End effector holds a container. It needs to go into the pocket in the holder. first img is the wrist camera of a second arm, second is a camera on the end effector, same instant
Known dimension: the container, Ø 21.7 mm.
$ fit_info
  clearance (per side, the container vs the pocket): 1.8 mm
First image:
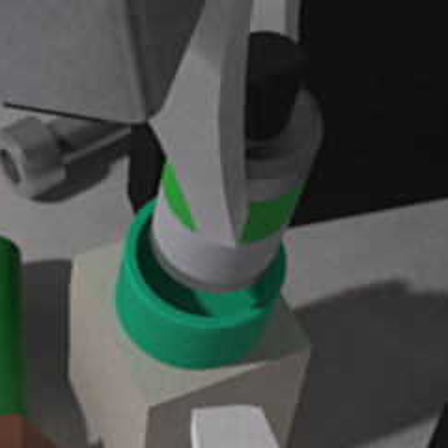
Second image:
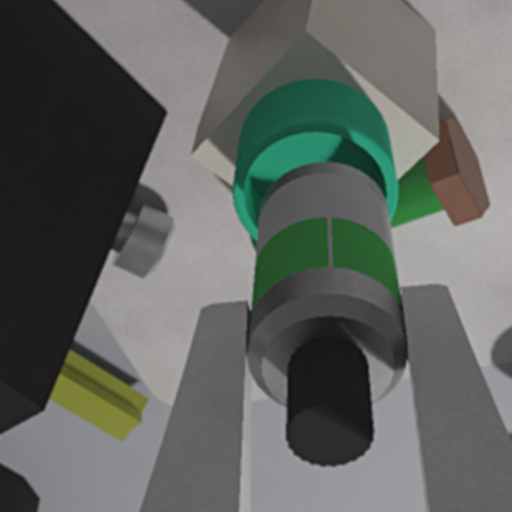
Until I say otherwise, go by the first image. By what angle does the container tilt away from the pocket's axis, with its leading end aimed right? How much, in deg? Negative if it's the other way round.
0
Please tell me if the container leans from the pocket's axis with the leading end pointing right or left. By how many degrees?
0 degrees
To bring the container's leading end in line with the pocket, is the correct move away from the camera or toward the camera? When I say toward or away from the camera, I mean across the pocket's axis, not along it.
away
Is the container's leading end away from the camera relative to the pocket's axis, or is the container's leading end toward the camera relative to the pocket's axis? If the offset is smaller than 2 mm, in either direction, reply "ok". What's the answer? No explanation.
ok
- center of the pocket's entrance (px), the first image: [205, 254]
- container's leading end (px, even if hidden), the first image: [211, 244]
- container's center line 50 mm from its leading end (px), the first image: [268, 62]
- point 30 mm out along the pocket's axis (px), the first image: [235, 159]
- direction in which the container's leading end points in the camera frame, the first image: [-0.05, 0.49, 0.87]
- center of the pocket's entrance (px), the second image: [315, 195]
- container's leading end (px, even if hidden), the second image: [323, 211]
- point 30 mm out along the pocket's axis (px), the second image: [316, 302]
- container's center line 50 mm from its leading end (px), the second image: [330, 433]
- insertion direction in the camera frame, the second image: [-0.03, -0.52, 0.86]
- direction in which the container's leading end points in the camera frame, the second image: [-0.03, -0.52, 0.86]
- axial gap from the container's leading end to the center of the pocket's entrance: 6 mm
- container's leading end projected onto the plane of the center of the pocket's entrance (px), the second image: [323, 192]
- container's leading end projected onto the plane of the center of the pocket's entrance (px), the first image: [205, 261]
